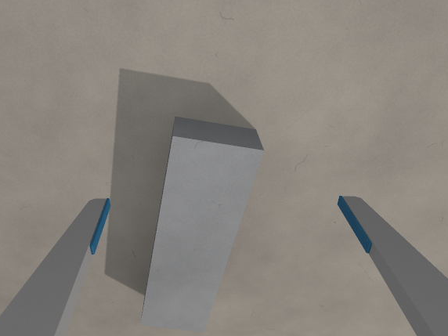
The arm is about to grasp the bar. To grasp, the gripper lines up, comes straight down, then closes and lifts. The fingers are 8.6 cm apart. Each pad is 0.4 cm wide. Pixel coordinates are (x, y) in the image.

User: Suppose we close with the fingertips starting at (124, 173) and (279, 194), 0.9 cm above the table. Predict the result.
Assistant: It's held firmly, and lifts cleanly.
